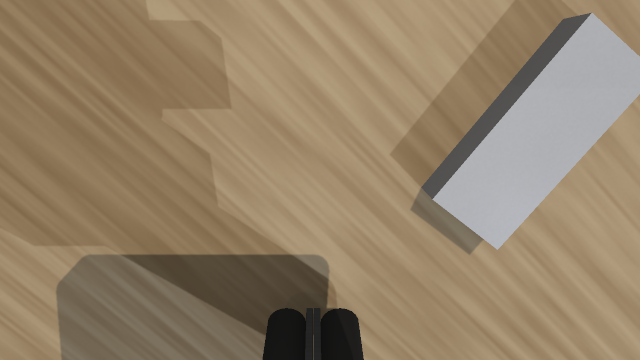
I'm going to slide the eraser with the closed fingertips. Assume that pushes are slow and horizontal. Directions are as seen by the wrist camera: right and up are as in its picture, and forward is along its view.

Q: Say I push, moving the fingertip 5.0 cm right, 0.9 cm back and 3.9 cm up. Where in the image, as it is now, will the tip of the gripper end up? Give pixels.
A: [510, 190]

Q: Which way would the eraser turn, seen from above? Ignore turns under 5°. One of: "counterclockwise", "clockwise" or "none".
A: counterclockwise
